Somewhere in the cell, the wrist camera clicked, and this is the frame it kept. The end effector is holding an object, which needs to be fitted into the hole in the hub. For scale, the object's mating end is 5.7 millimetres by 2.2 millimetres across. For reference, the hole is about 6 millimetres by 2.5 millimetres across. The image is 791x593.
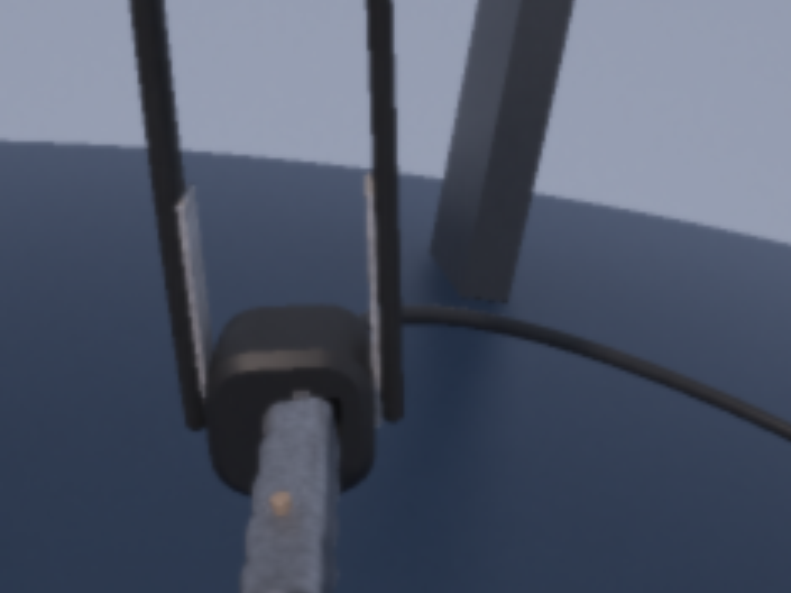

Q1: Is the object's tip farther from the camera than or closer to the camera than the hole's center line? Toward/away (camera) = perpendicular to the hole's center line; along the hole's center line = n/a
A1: closer
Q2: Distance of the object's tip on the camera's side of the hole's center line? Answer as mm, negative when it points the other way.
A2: +2.4
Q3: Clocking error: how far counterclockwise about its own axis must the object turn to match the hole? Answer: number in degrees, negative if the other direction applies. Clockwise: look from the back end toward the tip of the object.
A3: -7
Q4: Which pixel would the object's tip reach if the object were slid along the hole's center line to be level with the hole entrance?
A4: (305, 399)
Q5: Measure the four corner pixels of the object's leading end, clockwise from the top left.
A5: (292, 391), (309, 388), (317, 426), (300, 429)
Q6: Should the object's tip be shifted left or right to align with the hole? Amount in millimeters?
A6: right, 3.7 mm
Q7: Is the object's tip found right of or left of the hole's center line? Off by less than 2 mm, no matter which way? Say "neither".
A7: left
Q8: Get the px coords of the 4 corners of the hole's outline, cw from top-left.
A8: (321, 398), (340, 397), (342, 436), (324, 437)
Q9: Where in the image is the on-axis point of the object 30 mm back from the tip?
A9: (294, 533)
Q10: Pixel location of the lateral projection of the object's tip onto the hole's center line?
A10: (331, 427)
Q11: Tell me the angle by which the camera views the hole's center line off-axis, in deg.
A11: 27°
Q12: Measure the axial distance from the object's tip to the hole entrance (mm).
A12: 2.9 mm
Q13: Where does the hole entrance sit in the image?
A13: (332, 417)
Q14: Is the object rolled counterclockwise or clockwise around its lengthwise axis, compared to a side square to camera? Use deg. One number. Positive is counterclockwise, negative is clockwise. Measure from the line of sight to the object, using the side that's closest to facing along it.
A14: +16
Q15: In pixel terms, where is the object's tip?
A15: (305, 409)
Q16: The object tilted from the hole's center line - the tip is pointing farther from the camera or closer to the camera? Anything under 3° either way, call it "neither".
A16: neither
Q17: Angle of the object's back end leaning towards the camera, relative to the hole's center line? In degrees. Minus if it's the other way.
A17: 0
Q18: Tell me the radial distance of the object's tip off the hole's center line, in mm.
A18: 4.4 mm
